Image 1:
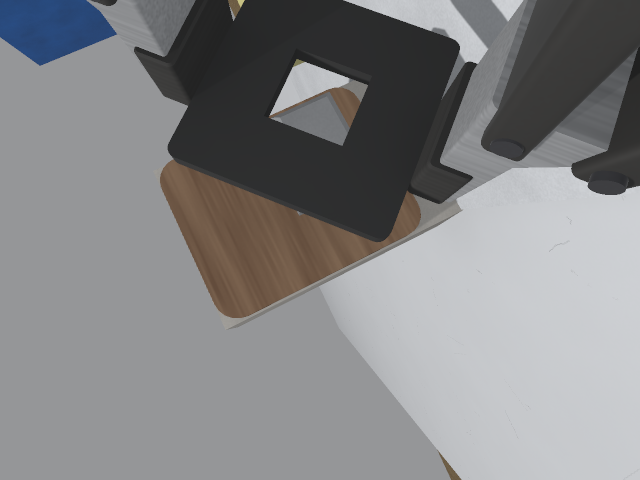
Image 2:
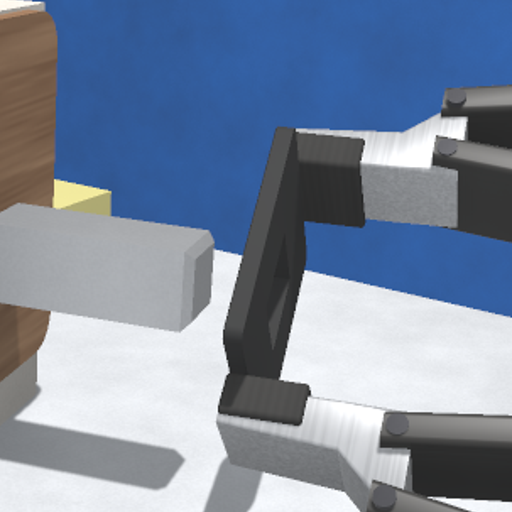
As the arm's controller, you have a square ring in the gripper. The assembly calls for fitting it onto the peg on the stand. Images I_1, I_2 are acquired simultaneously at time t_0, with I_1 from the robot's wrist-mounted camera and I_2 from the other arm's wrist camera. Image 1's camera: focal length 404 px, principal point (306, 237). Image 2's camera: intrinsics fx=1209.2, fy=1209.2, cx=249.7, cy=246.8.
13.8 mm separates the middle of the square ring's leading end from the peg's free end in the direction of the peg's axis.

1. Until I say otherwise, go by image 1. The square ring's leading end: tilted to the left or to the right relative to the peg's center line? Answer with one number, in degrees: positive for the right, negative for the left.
1

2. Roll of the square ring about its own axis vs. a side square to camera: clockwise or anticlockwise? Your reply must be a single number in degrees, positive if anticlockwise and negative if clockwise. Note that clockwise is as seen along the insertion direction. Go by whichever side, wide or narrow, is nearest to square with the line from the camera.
-19

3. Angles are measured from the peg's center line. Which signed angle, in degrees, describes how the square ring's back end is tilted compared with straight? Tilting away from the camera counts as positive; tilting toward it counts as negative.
+2°

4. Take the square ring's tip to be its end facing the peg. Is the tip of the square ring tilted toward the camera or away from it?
toward

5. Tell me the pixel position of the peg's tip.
(315, 128)

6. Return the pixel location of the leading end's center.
(318, 104)

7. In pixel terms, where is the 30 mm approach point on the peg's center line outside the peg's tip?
(322, 63)

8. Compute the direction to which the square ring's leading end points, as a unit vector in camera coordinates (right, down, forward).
[-0.01, 0.22, 0.97]

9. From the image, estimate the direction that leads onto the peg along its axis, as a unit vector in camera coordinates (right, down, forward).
[-0.02, 0.19, 0.98]

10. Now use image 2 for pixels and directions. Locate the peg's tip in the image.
(203, 281)

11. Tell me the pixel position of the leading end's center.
(261, 290)

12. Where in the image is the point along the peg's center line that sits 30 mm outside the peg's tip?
(331, 301)

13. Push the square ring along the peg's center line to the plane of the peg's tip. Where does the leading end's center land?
(202, 281)

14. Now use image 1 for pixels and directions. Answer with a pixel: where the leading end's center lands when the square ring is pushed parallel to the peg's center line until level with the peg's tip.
(315, 129)

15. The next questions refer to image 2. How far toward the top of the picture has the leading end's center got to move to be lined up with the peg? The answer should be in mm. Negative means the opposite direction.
0.0
